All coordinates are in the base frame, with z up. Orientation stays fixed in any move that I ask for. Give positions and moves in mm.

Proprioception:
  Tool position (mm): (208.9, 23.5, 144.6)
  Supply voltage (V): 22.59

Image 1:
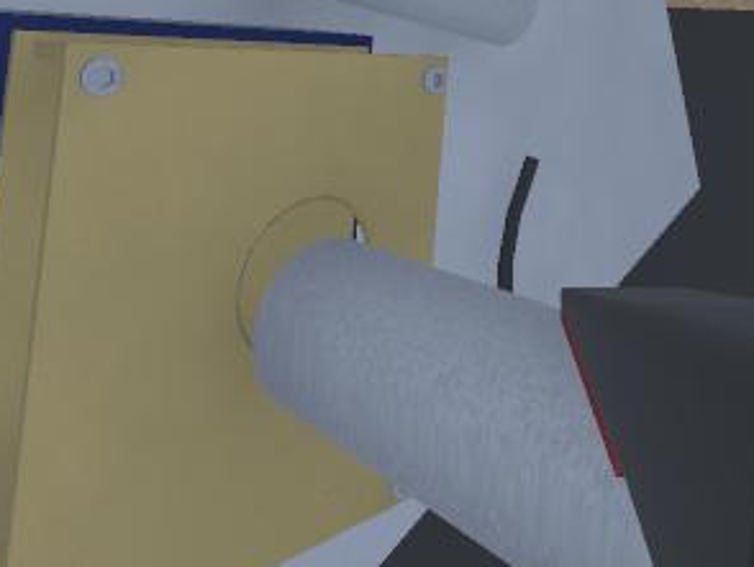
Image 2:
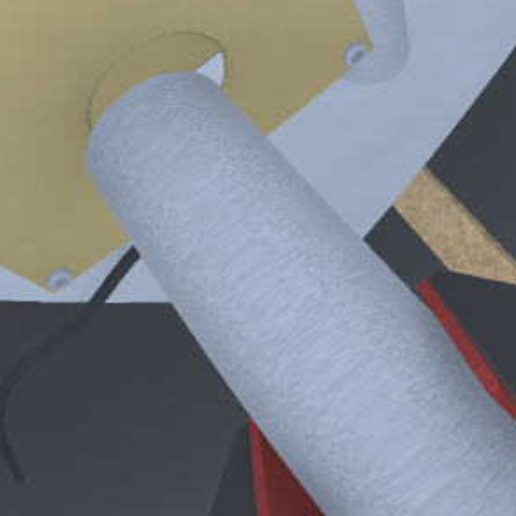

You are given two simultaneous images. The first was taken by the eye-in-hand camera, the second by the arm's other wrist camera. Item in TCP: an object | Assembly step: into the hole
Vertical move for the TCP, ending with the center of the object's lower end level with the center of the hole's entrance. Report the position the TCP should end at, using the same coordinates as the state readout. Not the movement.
(208.9, 23.5, 135.2)
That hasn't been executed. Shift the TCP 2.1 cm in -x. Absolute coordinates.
(187.9, 23.5, 144.6)
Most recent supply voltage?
22.59 V
